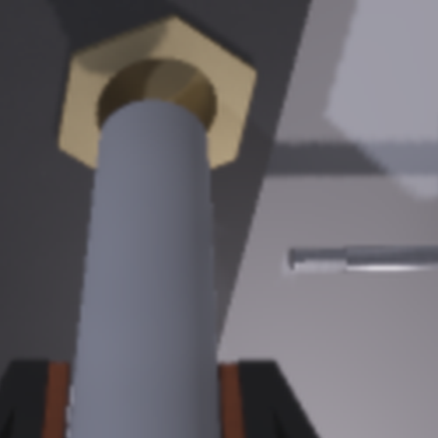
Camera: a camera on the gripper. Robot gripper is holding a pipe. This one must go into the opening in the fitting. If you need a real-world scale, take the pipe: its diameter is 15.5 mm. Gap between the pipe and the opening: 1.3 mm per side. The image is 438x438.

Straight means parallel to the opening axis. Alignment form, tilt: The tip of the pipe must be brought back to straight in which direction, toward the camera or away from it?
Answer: The tip must be brought back 2° toward the camera.

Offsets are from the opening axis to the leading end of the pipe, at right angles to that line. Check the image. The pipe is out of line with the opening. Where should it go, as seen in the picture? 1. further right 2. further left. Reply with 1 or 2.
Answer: 1

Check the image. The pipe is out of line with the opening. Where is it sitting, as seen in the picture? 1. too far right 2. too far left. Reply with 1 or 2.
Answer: 2

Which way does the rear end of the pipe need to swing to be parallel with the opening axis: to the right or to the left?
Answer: Right

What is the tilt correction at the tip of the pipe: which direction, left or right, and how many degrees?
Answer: Left, 8°

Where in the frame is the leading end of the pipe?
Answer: (153, 146)

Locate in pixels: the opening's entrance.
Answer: (156, 110)

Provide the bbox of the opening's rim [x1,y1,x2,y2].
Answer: [95, 57, 217, 160]

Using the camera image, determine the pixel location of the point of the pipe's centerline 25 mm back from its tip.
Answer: (149, 267)

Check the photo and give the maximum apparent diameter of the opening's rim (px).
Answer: 123 px

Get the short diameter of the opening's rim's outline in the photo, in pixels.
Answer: 101 px

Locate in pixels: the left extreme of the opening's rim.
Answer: (96, 123)

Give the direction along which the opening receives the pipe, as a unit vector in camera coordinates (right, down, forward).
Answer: [-0.12, -0.47, 0.87]

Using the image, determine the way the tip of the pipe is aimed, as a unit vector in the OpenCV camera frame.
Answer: [0.03, -0.47, 0.88]

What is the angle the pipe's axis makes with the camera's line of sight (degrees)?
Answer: 36°

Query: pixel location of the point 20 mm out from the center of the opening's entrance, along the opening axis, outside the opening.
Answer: (177, 195)

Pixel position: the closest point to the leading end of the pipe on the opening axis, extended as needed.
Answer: (165, 146)

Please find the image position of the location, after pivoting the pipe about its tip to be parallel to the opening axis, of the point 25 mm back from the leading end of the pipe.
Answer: (180, 267)

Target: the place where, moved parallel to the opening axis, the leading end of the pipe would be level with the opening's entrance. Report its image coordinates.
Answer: (145, 110)
